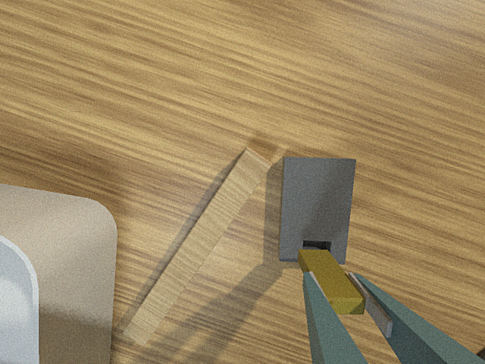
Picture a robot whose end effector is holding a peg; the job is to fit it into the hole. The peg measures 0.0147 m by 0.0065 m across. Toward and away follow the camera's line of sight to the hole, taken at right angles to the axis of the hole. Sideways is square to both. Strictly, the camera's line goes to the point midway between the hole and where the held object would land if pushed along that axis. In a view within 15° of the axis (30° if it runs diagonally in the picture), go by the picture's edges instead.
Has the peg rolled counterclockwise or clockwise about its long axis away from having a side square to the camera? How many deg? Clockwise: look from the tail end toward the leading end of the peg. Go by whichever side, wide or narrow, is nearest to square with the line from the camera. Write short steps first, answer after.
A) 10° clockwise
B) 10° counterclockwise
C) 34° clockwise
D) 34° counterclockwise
Across its leading end, its midline runs from (299, 254) to (324, 255)
Square to the camera, that would run from (300, 261) to (323, 248)
So it's rolled about 34° clockwise
=> C

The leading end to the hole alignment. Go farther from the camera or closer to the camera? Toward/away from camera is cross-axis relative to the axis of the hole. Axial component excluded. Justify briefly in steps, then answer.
Leading end at (311, 254), hole at (316, 247)
Gap along the axis ≈ 11.3 mm
Pushed straight in, it lands at (307, 245)
Its miss has a component of 6.2 px closer to the camera
Scale that way ≈ 1.7 px/mm
Offset = 6.2 / 1.7 = 3.6 mm
=> farther

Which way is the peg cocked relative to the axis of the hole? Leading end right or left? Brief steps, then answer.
Leading end at (311, 254)
30 mm back along its center line: (335, 292)
If it were straight, that would be at (330, 292)
The difference has a component of 4.5 px right
At about 2.64 px/mm, that's 4.5 / 2.64 = 1.7 mm
Its tail end leans asin(1.7 / 30) = 3° that way, so its leading end points left
=> left

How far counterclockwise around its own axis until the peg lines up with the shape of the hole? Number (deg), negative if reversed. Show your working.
Across its leading end, its midline runs from (299, 254) to (324, 255)
Matched to the hole, that would run from (299, 254) to (324, 255)
So it's rolled about 0°
=> 0

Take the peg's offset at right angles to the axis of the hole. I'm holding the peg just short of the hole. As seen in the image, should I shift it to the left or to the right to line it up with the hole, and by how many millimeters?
To the right, 4.0 mm

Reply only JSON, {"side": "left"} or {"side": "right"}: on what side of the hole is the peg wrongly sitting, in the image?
{"side": "left"}
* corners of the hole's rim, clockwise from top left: (303, 241), (330, 242), (329, 253), (302, 252)
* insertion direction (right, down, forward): [0.06, -0.17, 0.98]
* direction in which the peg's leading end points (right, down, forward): [-0.01, -0.17, 0.99]
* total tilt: 4°
